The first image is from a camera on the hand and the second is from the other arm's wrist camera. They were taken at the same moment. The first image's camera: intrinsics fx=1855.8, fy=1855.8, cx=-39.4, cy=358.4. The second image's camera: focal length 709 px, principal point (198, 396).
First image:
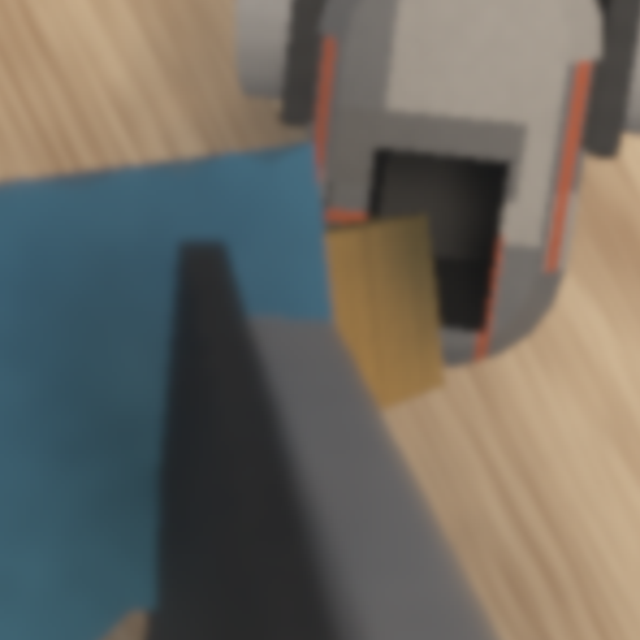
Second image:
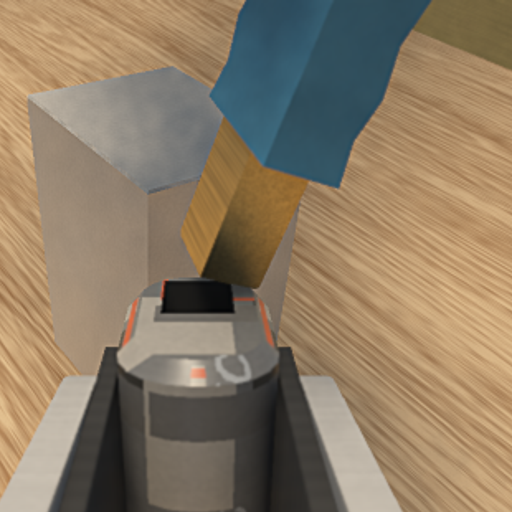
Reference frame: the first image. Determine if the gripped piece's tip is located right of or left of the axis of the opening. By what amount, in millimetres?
2.0 mm left
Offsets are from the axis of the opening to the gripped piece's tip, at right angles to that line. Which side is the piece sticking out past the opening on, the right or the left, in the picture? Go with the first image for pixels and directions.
left
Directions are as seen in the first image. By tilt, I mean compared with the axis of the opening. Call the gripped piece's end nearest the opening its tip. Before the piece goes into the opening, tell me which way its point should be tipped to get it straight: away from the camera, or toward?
Toward
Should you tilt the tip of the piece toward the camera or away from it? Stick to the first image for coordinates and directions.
toward
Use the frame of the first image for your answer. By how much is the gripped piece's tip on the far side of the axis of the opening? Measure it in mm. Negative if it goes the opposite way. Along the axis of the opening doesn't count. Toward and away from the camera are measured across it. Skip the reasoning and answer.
3.9
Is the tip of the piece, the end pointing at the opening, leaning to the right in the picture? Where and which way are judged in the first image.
Yes
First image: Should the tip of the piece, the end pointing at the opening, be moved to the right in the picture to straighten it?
No
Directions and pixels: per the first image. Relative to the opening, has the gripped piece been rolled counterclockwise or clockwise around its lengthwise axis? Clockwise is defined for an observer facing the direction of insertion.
counterclockwise
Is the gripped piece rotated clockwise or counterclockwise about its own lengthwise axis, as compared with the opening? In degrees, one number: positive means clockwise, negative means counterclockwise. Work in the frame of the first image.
-15.9
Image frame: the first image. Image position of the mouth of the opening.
(430, 241)
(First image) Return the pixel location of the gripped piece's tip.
(381, 303)
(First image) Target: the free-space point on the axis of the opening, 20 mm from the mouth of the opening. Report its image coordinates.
(405, 342)
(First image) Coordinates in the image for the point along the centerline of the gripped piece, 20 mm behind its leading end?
(231, 347)
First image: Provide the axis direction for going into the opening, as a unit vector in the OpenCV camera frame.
[0.29, -0.34, 0.89]
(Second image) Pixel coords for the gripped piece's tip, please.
(217, 261)
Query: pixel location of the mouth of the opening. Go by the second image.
(197, 296)
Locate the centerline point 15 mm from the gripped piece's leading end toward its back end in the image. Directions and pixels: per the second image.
(264, 148)
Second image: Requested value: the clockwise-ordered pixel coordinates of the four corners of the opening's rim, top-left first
(164, 280), (231, 280), (235, 313), (160, 313)
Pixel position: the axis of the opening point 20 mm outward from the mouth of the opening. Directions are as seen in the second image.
(197, 124)
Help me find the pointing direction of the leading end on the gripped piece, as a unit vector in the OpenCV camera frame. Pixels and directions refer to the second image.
[-0.35, 0.76, 0.54]
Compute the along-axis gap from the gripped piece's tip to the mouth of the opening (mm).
3.3
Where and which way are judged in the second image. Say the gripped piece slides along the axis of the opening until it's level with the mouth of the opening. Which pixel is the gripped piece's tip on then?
(216, 286)
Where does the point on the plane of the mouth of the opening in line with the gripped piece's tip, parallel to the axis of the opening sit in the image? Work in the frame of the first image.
(386, 287)
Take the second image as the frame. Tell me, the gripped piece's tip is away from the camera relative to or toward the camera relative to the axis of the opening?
away
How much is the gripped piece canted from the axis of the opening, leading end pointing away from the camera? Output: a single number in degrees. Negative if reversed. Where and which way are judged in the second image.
7.6
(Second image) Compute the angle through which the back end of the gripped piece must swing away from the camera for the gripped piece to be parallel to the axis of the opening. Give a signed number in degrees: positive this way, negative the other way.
7.6
